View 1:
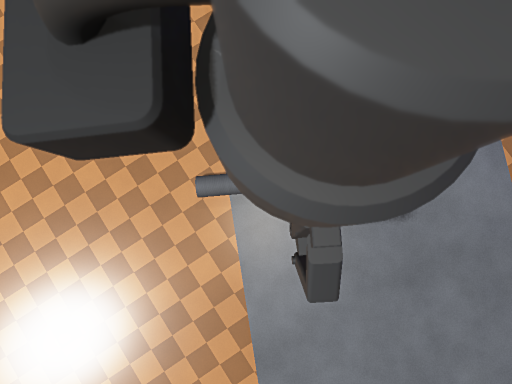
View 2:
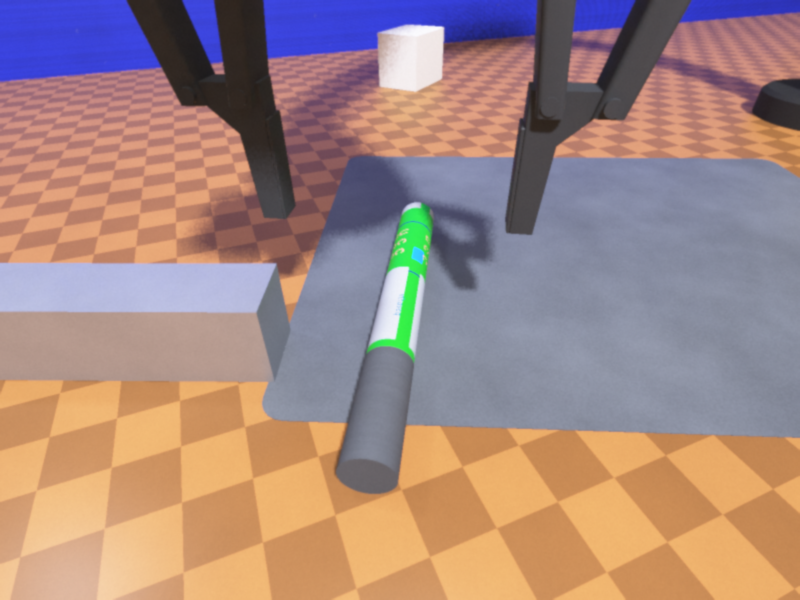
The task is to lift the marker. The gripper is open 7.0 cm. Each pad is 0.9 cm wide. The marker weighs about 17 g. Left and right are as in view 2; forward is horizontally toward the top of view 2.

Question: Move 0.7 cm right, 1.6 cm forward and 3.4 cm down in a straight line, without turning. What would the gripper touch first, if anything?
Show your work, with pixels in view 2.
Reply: Path of the gripper's tip: (395, 219) to (415, 276)
Height above the table: 4.5 cm to 1.1 cm
Nothing is in the way.
Answer: Nothing
